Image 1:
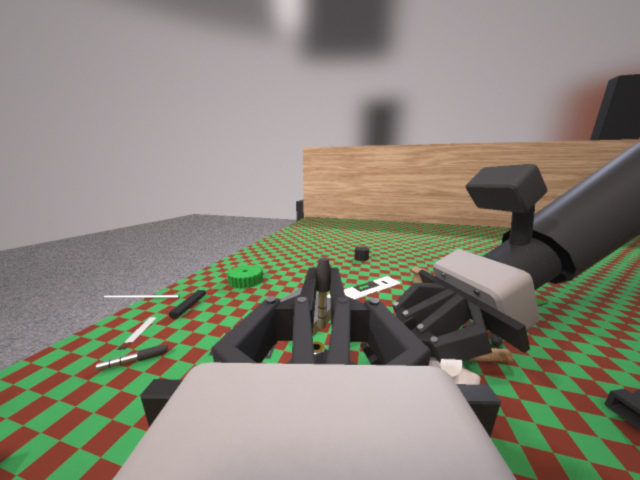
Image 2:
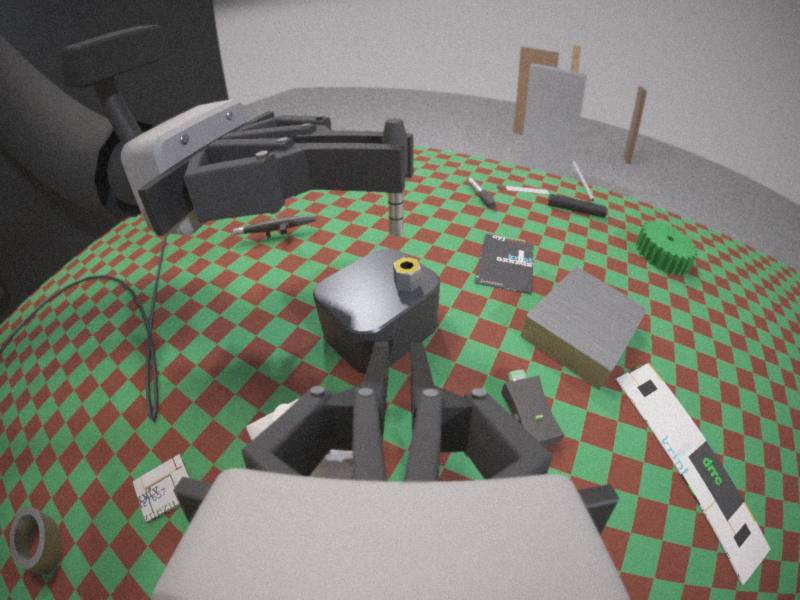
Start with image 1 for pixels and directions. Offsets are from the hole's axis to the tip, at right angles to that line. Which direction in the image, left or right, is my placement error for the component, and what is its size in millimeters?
Right, 4.0 mm

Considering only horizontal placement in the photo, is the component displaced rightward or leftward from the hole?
It's displaced rightward.

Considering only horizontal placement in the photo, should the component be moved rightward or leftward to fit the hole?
It should be moved leftward.

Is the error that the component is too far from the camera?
No

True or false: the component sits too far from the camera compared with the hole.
False
